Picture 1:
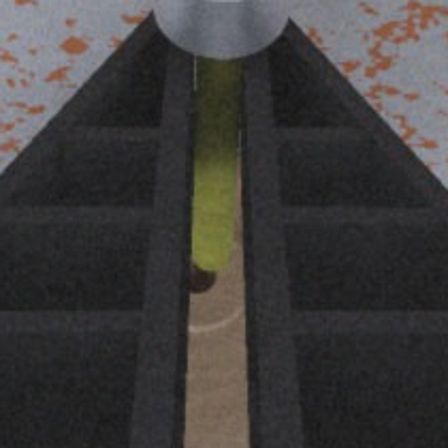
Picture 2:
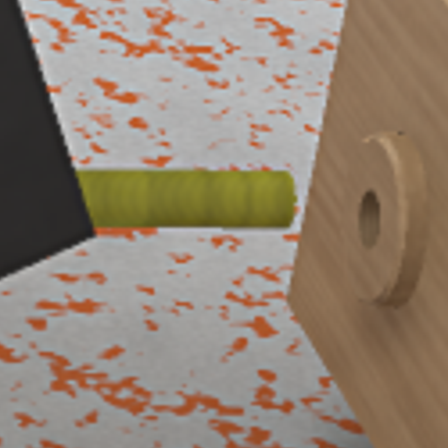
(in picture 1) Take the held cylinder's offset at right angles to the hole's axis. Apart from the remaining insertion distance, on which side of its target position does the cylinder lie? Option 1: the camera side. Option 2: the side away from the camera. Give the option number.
1
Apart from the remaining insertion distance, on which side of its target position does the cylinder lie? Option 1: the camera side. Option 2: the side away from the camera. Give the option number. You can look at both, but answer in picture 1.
1
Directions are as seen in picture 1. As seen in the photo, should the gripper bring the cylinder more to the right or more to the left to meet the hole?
It should bring it more to the left.
